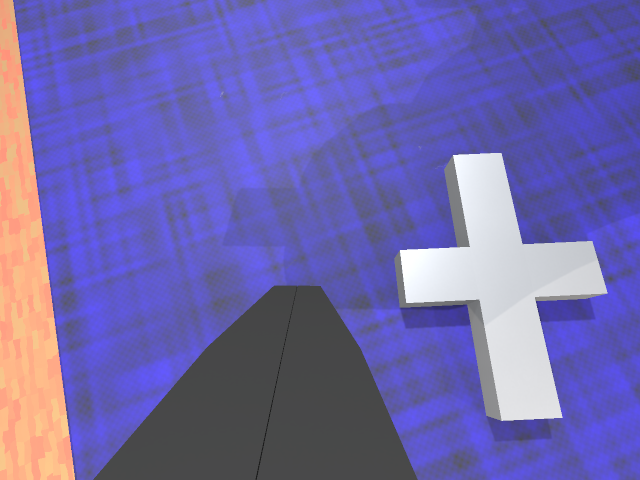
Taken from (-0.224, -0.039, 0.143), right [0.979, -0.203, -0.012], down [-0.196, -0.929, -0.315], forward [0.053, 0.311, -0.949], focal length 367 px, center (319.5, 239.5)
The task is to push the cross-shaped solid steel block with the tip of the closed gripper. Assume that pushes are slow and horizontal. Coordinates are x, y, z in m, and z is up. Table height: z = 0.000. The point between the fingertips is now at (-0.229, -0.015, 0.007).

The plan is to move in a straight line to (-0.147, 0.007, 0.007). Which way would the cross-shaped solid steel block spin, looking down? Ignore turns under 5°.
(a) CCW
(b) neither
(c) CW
c
